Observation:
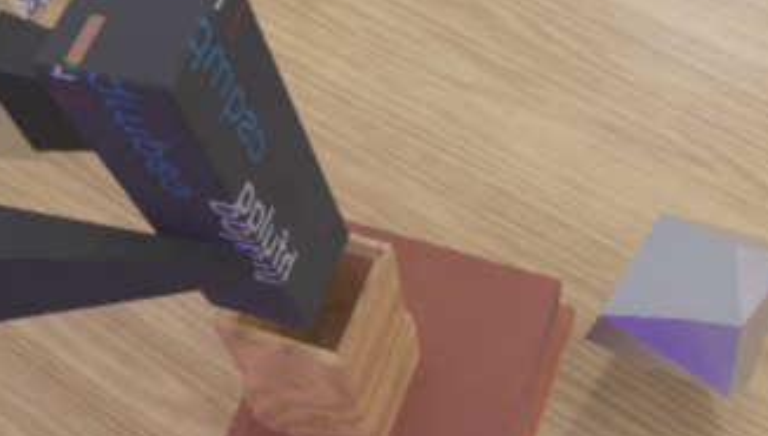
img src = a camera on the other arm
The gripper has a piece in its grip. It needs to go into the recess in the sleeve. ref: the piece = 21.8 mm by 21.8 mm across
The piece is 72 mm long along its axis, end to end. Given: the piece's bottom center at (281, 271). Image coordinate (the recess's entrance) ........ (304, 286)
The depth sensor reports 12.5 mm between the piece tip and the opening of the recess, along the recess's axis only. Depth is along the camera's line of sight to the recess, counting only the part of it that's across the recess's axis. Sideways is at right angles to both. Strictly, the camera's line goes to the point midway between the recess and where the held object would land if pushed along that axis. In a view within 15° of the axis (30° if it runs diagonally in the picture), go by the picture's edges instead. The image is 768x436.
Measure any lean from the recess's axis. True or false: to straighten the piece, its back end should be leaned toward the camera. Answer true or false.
true
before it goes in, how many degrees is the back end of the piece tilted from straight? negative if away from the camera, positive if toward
-3°
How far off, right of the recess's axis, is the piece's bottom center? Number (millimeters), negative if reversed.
-3.3
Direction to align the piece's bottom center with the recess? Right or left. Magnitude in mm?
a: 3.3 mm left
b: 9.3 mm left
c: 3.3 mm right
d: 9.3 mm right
c
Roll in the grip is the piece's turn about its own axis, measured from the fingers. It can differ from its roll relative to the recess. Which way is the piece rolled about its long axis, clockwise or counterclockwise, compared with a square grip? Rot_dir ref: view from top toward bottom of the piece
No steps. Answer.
clockwise
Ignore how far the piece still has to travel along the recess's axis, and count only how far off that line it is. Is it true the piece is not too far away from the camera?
Yes
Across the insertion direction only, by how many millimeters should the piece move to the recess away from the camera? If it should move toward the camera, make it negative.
+2.0 mm
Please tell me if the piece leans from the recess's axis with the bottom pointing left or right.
right
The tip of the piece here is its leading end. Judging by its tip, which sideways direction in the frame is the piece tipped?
Right
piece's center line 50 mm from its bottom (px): (189, 114)
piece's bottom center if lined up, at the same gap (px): (293, 257)
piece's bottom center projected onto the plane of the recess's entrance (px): (292, 299)
